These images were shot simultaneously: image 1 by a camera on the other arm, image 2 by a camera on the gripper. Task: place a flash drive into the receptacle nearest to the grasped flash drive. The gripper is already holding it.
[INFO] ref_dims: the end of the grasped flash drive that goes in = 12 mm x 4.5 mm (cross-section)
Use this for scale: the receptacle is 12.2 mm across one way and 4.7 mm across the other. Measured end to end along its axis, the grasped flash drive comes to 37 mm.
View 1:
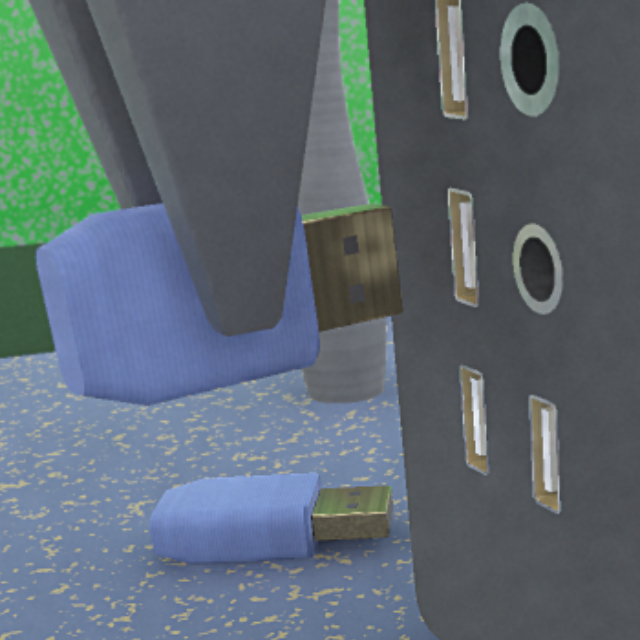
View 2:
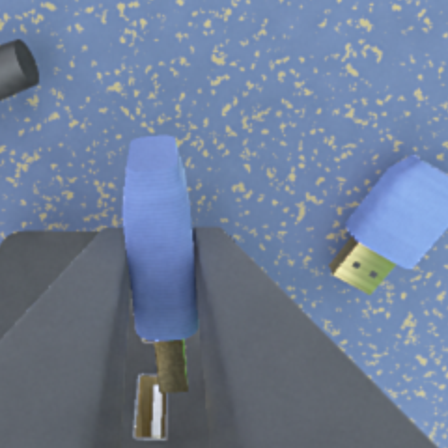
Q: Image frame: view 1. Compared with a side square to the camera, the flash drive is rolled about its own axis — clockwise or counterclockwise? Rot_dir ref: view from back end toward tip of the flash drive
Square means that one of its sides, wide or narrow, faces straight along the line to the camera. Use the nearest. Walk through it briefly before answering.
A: Across its tip, its midline runs from x=381, y=204 to x=394, y=310
Square to the camera, that would run from x=376, y=204 to x=399, y=311
So it's rolled about 12° clockwise
Answer: clockwise
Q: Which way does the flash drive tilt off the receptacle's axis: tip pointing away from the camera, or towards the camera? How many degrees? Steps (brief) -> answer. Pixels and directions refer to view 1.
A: Tip at x=388, y=258
30 mm back along its center line: x=130, y=309
If it were straight, that would be at x=122, y=301
The difference has a component of 5.1 px towards the camera
At about 2.66 px/mm, that's 5.1 / 2.66 = 1.9 mm
Its back end leans asin(1.9 / 30) = 4° that way, so its tip points away from the camera
Answer: away, 4°
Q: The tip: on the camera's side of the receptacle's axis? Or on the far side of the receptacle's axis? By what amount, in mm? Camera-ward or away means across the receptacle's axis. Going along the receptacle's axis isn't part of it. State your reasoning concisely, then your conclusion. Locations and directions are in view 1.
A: View 1: tip at x=388, y=258, receptacle at x=463, y=248
View 2: tip at x=172, y=364, receptacle at x=151, y=404
Let g be the gap along the axis, d the offset away from view 1's camera, and s the offset downward in view 1
s ≈ -0.2 mm
In view 1 it looks 8.6 mm out along the axis: 0.87 g + 0.49 d = 8.6
In view 2 it looks 3.6 mm across the axis (right is positive): 0.99 d - 0.15 s = 3.6
Solving: g = 7.9 mm, d = 3.6 mm
Answer: far side, 3.6 mm
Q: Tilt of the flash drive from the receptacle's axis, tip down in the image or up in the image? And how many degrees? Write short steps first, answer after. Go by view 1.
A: Tip at x=388, y=258
30 mm back along its center line: x=130, y=309
If it were straight, that would be at x=122, y=301
The difference has a component of 9.3 px down in the image
At about 10.22 px/mm, that's 9.3 / 10.22 = 0.9 mm
Its back end leans asin(0.9 / 30) = 2° that way, so its tip points up in the image
Answer: up, 2°
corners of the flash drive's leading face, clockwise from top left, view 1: x=371, y=203, x=392, y=206, x=404, y=313, x=384, y=308
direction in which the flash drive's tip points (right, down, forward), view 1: [0.78, -0.29, 0.56]
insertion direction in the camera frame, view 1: [0.82, -0.25, 0.51]
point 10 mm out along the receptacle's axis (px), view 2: x=150, y=355
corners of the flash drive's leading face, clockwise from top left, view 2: x=159, y=339, x=184, y=337, x=188, y=393, x=159, y=394
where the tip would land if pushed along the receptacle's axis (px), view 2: x=173, y=402
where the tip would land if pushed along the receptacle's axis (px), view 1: x=448, y=248
